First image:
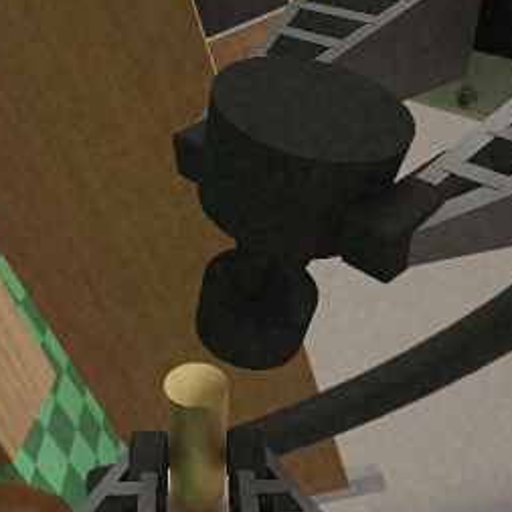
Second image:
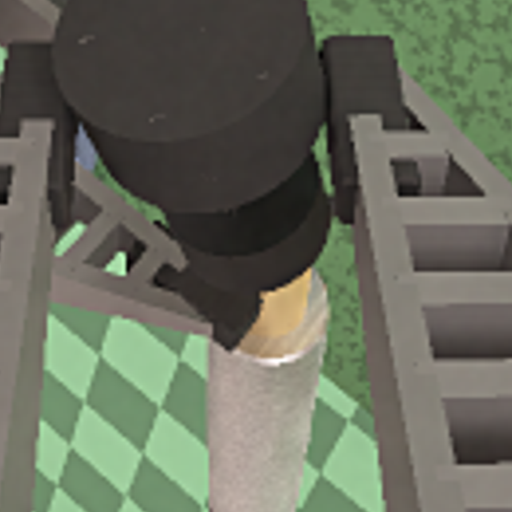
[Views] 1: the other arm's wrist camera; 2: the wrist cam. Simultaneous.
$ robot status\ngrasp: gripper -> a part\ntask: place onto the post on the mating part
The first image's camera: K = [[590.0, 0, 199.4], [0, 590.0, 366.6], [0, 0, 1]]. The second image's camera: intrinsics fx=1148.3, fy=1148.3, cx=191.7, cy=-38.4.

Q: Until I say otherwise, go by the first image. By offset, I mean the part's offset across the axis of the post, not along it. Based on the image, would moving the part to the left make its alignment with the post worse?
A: No
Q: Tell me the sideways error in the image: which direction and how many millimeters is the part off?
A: Right, 9.4 mm
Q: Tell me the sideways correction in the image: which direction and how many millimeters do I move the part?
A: Left, 9.4 mm
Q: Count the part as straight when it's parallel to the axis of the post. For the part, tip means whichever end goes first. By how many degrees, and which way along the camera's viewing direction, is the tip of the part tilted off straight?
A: 9° away from the camera
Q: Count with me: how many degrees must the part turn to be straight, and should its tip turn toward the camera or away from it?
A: 9 degrees, toward the camera.
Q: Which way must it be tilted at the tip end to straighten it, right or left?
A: right
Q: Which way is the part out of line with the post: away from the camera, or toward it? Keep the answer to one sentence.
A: It is out of line away from the camera.
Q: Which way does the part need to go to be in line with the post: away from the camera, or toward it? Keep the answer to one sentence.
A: It needs to go toward the camera.
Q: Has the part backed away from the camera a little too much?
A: Yes
